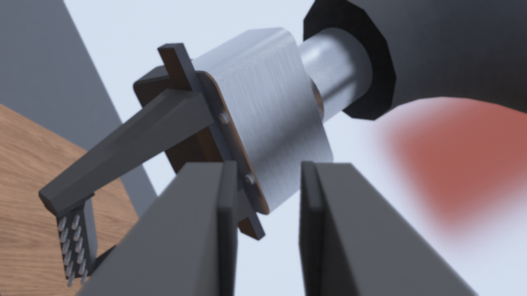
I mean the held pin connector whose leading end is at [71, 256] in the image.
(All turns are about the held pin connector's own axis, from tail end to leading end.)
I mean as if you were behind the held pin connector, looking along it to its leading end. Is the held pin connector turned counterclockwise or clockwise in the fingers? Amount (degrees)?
Counterclockwise, 20°
